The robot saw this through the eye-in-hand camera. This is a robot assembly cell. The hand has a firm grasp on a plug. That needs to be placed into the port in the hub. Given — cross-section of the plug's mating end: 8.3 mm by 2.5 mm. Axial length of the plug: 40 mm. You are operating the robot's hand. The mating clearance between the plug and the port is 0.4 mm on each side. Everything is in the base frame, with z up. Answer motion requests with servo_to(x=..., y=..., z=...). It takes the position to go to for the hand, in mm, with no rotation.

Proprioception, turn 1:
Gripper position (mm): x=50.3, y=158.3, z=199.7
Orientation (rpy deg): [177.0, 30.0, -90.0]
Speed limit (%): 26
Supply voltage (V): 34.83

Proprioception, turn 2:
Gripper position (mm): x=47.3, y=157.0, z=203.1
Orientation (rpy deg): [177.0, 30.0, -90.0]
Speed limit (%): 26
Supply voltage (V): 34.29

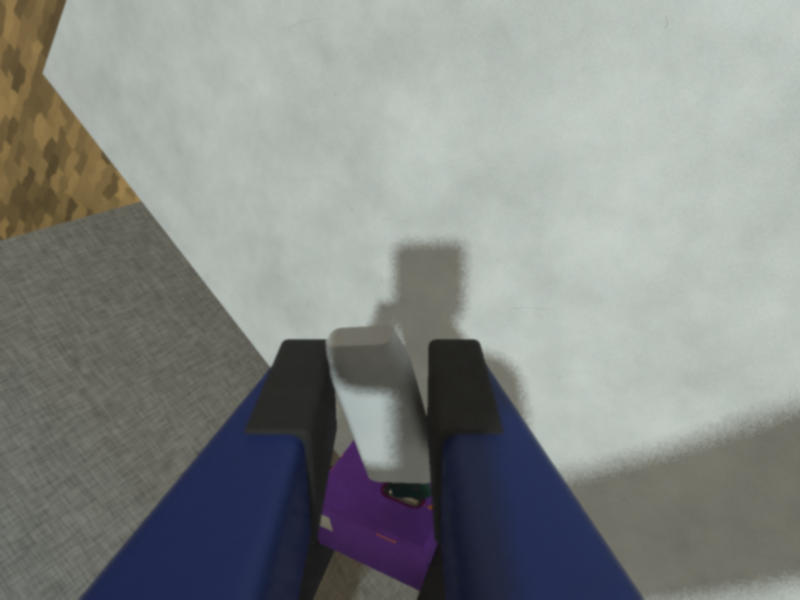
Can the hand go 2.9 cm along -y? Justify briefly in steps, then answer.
Now at x=47.3, y=157.0, z=203.1
Move by x=0.0, y=-29.0, z=0.0
x: 47.3 + 0.0 = 47.3
y: 157.0 - 29.0 = 128.0
z: 203.1 + 0.0 = 203.1
Answer: servo_to(x=47.3, y=128.0, z=203.1)

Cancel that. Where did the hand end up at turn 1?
x=50.3, y=158.3, z=199.7
